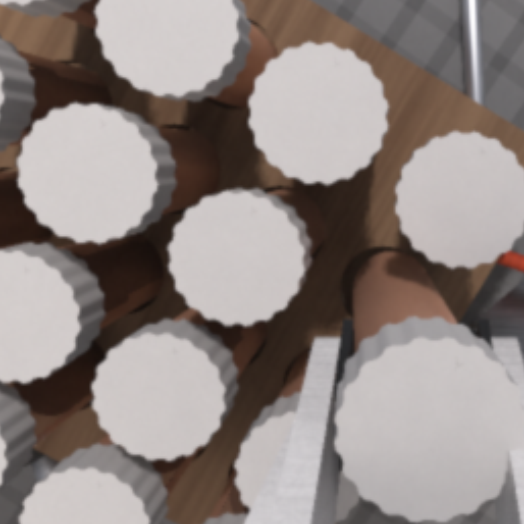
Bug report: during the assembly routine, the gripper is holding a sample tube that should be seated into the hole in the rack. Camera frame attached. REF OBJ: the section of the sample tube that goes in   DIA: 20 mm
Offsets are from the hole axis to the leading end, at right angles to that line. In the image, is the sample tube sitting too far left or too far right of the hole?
Right
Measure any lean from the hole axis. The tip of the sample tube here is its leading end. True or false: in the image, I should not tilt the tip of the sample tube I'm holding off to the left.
True
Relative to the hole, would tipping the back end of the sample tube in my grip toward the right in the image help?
No
